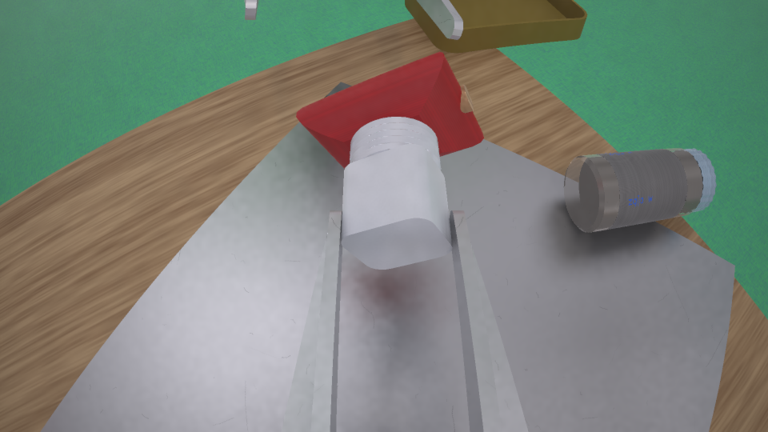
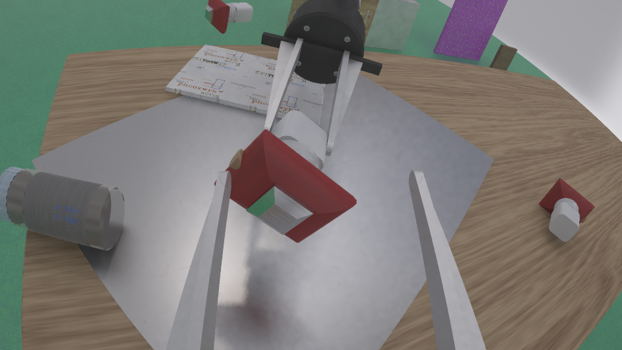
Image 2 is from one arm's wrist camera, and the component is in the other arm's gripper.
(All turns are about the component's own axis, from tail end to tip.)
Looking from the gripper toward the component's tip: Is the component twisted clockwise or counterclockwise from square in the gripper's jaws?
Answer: Counterclockwise
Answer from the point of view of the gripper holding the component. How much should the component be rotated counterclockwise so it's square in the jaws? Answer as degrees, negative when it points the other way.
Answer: -28
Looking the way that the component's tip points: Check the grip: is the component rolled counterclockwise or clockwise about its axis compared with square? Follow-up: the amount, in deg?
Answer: Counterclockwise, 28°
